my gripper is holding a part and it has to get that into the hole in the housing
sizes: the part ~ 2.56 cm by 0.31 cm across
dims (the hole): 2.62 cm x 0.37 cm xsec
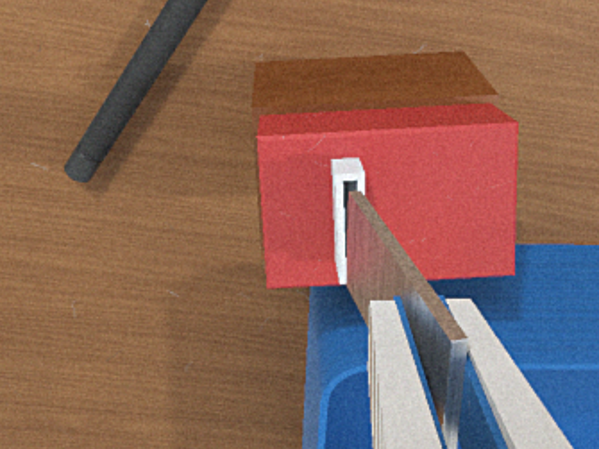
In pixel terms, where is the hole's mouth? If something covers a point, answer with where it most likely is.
(351, 229)
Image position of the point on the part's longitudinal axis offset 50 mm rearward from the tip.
(445, 391)
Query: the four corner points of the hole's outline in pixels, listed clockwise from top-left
(342, 180), (357, 179), (360, 276), (346, 277)
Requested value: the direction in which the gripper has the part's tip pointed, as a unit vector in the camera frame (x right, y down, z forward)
[-0.22, -0.29, 0.93]
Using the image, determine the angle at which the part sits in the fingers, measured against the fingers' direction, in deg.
11.8°
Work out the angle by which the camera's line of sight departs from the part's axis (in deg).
36.0°
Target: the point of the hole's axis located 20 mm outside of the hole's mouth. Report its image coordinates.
(361, 268)
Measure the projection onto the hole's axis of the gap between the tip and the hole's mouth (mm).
4.4 mm
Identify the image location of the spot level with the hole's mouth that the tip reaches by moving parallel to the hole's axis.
(350, 229)
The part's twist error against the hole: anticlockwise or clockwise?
The twist error is clockwise.
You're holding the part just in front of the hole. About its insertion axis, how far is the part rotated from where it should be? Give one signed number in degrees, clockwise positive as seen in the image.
+2.4°
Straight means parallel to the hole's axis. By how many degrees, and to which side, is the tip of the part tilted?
10.2° to the left
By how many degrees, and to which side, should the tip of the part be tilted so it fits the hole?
10.2° to the right
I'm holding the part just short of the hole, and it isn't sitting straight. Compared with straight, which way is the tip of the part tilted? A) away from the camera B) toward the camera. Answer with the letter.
B
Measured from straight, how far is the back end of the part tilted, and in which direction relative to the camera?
8.3°, away from the camera
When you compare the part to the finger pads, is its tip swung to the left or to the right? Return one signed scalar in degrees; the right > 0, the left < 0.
-11.7
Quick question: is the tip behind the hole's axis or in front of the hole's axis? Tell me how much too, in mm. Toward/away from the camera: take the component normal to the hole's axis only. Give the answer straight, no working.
0.0 mm
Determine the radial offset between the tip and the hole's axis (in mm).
0.3 mm
